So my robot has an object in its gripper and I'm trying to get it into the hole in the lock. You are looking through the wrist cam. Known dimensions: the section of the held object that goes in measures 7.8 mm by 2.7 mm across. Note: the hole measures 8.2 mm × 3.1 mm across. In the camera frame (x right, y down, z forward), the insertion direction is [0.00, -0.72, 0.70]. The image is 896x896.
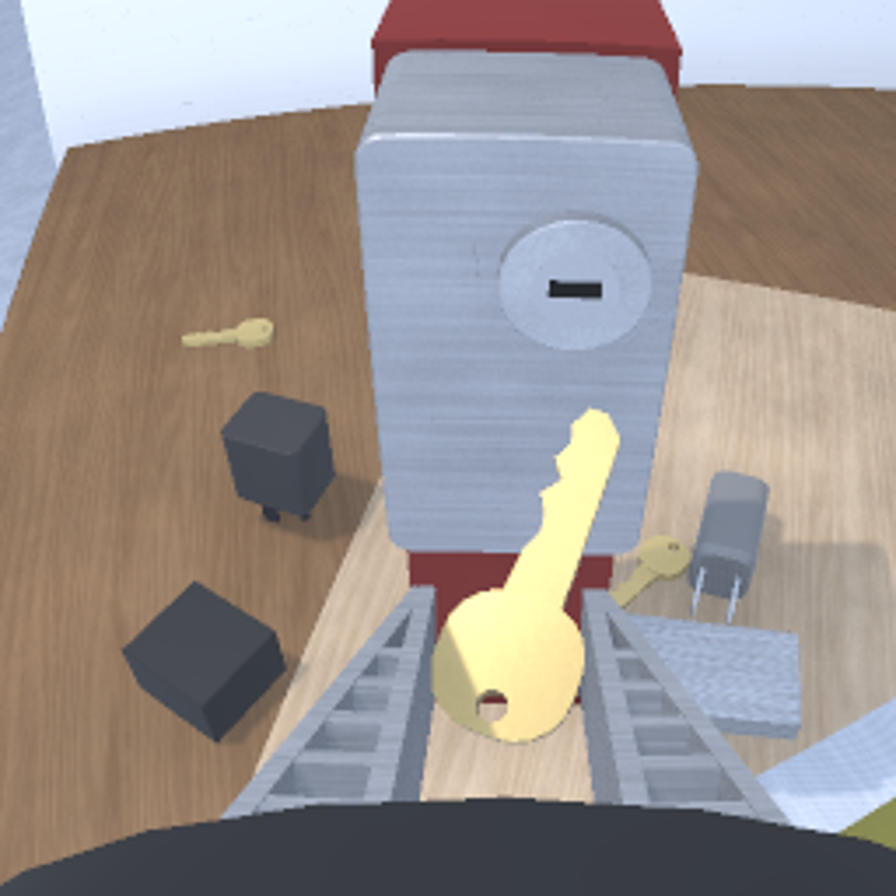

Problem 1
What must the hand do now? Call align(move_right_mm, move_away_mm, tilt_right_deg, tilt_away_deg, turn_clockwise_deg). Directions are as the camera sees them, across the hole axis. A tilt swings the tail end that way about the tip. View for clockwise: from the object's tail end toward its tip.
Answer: align(-1.8, -2.7, 22, -24, 1)
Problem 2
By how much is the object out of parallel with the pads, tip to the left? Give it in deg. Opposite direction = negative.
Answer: -19
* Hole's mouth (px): (575, 289)
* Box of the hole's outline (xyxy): [548, 280, 602, 299]
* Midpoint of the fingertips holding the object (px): (508, 637)
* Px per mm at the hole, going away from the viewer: 5.4
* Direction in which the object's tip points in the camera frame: [0.34, -0.89, 0.30]
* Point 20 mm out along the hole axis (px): (581, 368)
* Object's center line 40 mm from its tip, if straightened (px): (619, 663)
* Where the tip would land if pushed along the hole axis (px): (588, 302)
